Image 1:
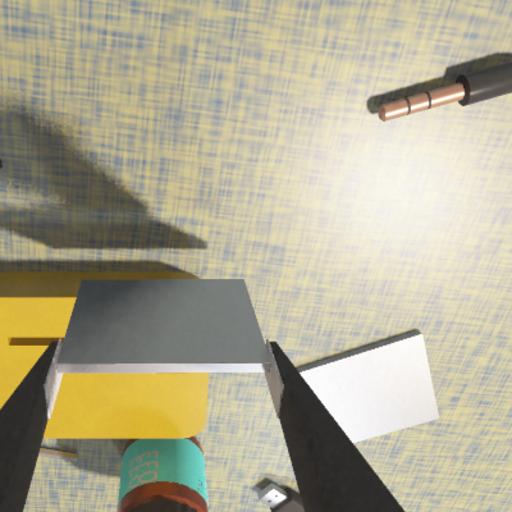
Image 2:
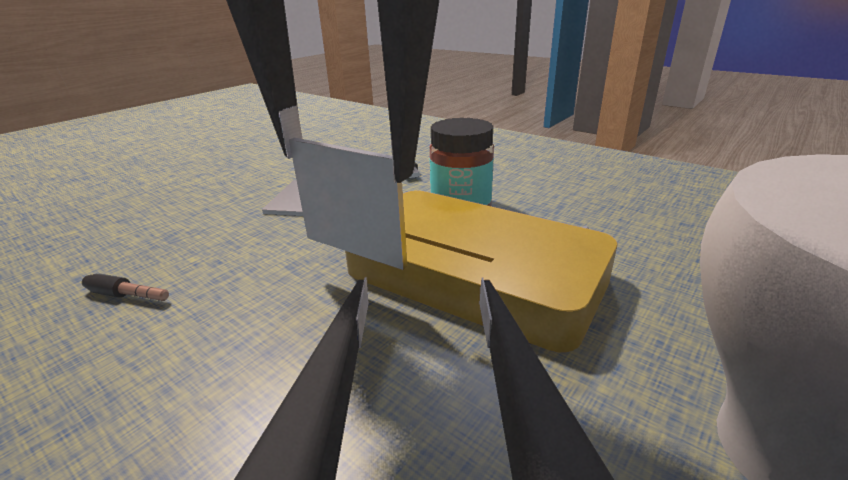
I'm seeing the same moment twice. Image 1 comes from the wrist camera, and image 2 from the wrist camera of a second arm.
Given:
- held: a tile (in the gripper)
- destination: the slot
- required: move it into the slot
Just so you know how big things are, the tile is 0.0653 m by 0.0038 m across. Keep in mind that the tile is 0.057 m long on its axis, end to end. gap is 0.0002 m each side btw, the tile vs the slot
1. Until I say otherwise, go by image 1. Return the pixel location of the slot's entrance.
(84,341)
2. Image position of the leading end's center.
(162,283)
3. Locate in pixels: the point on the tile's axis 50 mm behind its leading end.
(163,354)
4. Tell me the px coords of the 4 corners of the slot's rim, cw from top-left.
(7,337), (160,337), (160,345), (8,345)
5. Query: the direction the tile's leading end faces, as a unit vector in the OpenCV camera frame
[-0.01, -0.48, 0.88]
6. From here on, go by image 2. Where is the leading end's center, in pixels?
(354,251)
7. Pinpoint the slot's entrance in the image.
(437,244)
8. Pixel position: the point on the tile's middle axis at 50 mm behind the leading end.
(342,162)
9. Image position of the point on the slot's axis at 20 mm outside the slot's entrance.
(436,211)
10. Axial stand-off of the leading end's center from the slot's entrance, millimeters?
0.4 mm
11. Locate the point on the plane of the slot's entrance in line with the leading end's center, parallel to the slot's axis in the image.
(354,252)
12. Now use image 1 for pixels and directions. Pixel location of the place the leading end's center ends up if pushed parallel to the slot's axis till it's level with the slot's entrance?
(162,282)
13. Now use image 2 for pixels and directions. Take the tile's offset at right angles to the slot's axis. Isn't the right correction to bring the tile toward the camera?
No
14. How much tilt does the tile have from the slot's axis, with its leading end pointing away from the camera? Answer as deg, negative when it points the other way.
0
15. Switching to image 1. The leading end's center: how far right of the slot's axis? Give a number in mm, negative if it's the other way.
29.1
